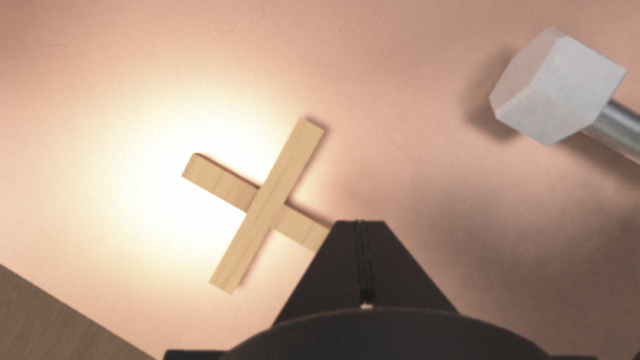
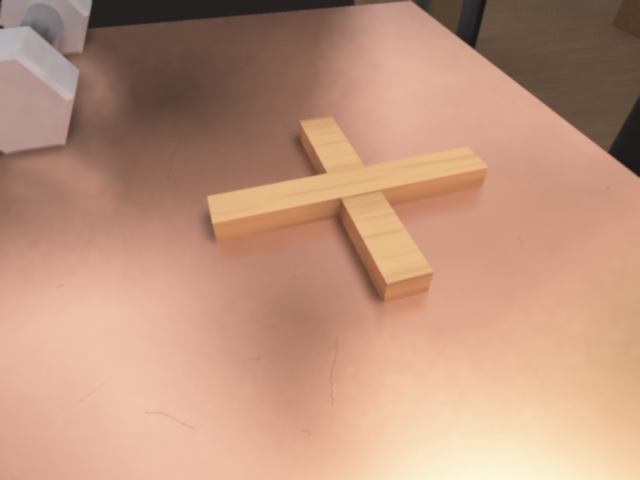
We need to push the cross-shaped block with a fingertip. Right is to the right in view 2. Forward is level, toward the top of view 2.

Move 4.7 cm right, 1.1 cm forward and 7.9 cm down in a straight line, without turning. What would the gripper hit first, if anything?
Nothing
